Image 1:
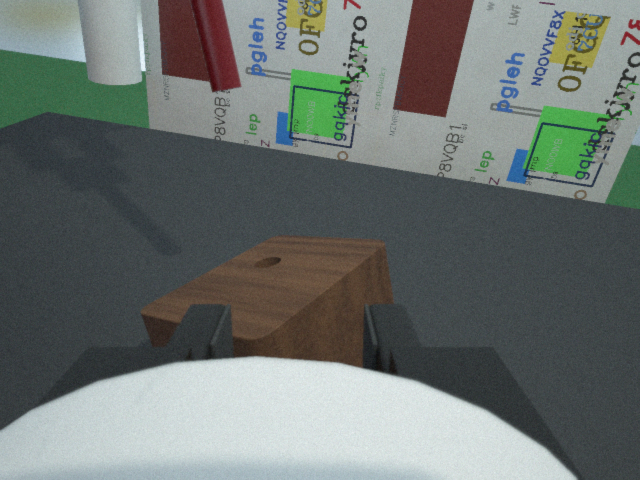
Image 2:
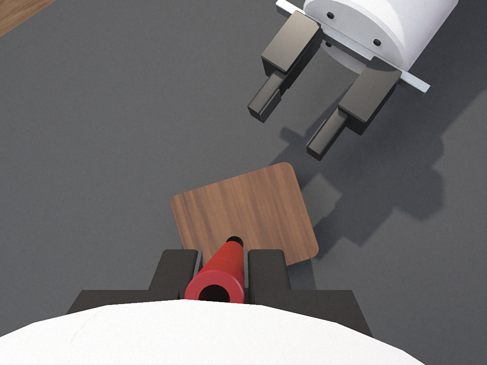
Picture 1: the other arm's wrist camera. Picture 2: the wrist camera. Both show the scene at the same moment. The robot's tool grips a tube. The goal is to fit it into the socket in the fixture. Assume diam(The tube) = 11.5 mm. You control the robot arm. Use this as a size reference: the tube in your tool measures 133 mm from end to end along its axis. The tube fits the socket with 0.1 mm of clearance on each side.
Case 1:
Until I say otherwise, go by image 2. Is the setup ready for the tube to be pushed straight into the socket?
Yes. It's lined up and straight, so guide it straight in.
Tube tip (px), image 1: (227, 89)
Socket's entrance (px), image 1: (267, 262)
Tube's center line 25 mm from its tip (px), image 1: (210, 19)
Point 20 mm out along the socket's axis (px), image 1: (257, 218)
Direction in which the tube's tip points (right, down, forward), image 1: [0.18, 0.94, 0.30]
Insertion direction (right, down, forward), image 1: [0.18, 0.94, 0.30]
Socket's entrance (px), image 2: (234, 245)
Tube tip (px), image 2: (231, 253)
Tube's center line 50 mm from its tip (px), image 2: (228, 262)
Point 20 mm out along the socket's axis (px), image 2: (233, 246)
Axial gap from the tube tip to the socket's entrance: 0.0720 m
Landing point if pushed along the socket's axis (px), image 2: (234, 245)
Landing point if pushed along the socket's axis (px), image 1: (267, 262)
